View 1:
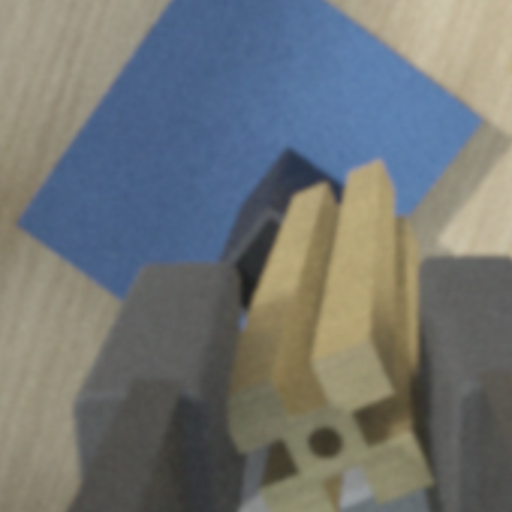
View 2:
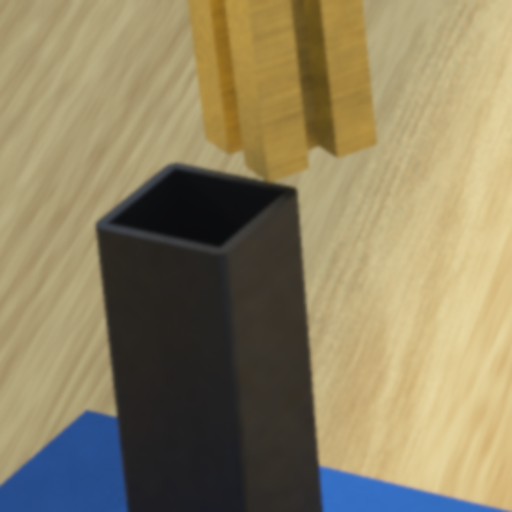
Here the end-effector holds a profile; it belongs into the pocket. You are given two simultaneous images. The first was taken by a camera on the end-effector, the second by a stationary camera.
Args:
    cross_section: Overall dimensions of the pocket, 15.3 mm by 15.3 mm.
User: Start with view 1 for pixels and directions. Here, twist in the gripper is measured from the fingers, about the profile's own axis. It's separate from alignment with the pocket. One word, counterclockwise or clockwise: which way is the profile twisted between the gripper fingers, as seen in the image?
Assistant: counterclockwise

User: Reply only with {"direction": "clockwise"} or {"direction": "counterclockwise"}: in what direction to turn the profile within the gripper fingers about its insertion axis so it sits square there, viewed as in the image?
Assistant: {"direction": "clockwise"}

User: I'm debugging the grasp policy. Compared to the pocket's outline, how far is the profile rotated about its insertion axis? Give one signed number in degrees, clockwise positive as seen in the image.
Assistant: 29°

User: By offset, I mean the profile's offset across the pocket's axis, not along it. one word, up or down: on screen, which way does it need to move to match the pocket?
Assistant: down

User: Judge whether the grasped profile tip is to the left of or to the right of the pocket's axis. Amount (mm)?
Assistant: 12.4 mm right

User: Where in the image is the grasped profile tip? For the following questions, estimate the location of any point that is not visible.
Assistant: (356, 219)

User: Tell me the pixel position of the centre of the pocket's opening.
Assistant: (280, 280)

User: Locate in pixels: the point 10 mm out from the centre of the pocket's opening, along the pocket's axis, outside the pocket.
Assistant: (276, 297)

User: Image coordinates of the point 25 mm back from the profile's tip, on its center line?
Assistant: (351, 258)

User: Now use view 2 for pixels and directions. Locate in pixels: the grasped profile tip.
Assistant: (291, 141)

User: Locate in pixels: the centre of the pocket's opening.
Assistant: (197, 207)

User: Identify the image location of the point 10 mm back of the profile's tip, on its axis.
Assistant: (282, 66)

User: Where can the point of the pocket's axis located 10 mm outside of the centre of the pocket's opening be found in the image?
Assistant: (189, 130)

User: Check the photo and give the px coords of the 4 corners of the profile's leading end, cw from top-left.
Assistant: (205, 139), (312, 102), (377, 144), (269, 182)

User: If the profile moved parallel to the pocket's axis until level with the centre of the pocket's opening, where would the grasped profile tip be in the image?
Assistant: (292, 155)

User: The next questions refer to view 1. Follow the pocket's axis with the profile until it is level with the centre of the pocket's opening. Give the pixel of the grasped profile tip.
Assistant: (356, 217)

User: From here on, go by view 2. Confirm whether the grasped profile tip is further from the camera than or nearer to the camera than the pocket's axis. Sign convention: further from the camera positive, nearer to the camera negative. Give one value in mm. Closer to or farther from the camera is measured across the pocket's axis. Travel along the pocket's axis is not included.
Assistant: 11.5

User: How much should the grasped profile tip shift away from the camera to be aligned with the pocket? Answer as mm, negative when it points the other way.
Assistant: -11.5
